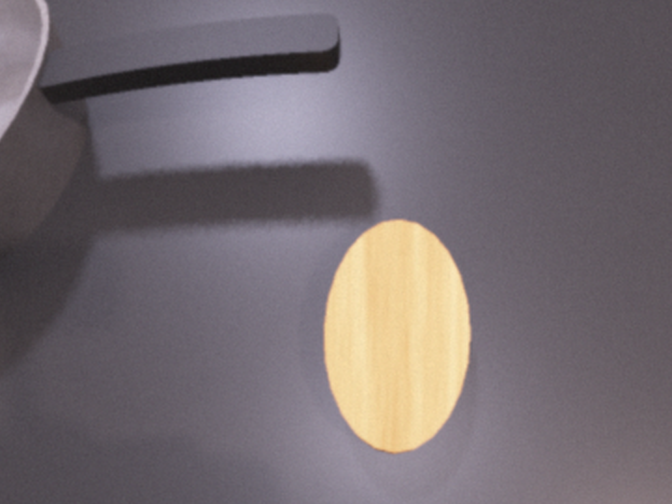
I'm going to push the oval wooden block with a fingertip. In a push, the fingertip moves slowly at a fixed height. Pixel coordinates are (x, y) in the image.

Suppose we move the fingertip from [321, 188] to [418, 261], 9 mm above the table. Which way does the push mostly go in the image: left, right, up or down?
right

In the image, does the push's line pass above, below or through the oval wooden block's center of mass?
Above it

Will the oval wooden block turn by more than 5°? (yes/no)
yes
